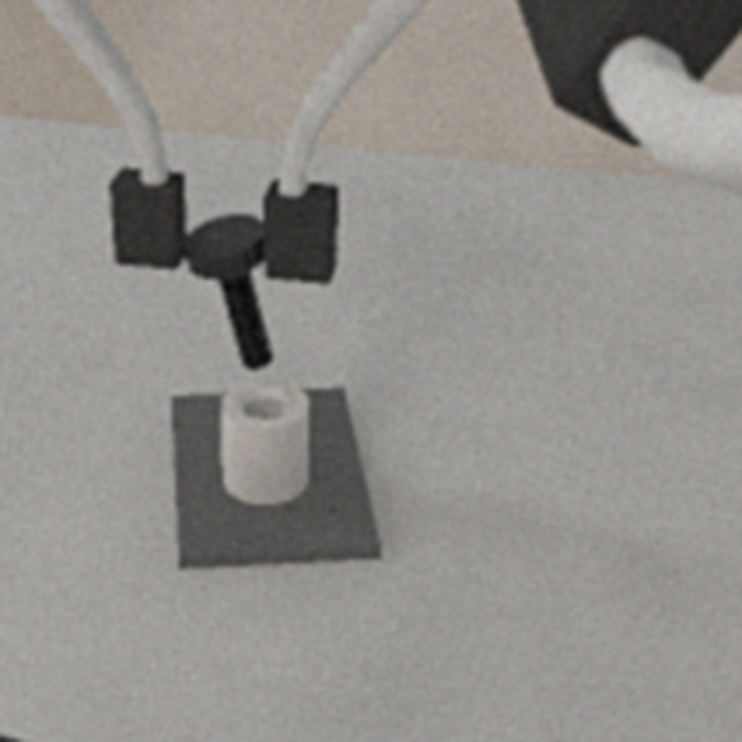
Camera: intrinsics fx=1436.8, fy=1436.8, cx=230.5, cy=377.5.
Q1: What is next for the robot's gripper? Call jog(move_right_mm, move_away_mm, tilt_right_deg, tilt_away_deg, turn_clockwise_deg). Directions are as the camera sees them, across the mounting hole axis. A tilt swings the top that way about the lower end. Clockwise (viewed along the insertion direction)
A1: jog(1.2, -8.6, 12, 2, 0)
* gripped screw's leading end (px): (258, 361)
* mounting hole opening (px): (265, 403)
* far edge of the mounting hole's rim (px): (265, 391)
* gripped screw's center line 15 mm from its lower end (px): (238, 290)
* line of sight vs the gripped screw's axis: 56.4°
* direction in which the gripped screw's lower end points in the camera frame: [0.23, 0.80, 0.56]
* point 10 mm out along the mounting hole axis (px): (264, 353)
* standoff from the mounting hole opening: 3.1 mm
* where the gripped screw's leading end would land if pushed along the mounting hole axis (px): (258, 376)
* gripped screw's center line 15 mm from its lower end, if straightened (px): (257, 287)
